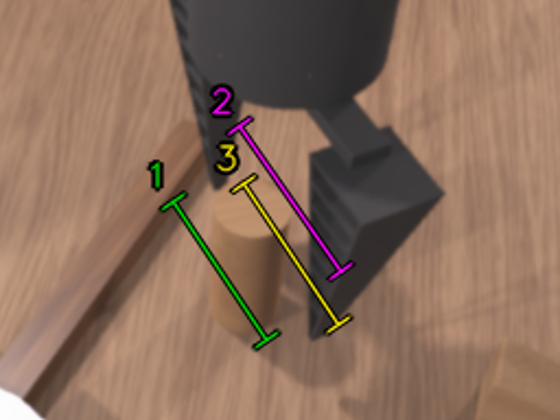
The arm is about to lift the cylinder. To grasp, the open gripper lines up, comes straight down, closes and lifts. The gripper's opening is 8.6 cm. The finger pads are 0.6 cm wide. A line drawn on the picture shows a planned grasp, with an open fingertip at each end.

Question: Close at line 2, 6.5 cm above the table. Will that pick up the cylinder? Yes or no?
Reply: No
